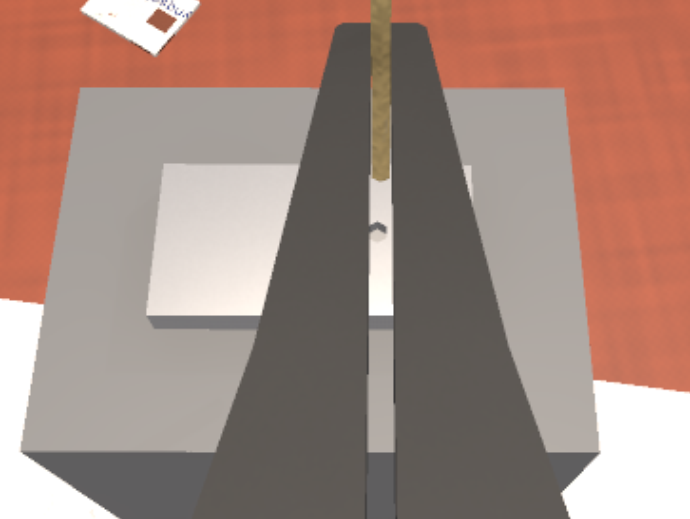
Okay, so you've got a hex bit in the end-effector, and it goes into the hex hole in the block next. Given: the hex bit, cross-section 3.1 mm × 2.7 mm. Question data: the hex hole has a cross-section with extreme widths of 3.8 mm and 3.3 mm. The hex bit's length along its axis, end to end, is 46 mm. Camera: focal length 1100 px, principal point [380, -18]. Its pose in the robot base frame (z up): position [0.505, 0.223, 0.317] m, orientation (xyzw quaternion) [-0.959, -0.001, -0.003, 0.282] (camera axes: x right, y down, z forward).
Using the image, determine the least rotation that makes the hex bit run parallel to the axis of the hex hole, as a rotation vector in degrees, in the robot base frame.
[20, 0, 0]

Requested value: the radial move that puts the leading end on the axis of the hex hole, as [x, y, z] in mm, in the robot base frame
[-0.5, -0.6, 0.0]

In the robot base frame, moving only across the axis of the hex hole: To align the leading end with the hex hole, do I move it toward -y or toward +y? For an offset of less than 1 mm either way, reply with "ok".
ok

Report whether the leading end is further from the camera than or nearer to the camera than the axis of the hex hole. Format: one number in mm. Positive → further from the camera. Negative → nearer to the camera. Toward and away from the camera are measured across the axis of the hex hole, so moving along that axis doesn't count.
0.6

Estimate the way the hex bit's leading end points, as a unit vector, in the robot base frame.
[0.01, -0.33, -0.94]

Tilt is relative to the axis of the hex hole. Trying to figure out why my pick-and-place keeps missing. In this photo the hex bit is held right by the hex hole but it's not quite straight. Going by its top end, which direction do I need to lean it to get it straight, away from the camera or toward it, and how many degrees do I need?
Toward the camera, 20°

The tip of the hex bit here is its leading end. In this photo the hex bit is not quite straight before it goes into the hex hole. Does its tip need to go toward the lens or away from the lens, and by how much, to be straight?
Away from the lens, 20°

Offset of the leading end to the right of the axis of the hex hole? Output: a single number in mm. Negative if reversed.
0.5

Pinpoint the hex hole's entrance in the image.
[377, 232]

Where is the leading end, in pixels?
[380, 175]

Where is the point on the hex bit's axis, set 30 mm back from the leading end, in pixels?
[380, 23]

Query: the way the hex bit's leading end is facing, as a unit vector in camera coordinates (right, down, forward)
[0.00, 0.79, 0.61]

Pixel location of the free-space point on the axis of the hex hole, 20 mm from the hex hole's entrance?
[377, 186]

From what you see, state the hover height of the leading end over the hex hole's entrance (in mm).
23.2 mm

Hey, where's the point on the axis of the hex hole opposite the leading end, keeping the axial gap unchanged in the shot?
[377, 178]

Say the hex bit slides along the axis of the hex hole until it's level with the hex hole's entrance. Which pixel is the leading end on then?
[380, 228]
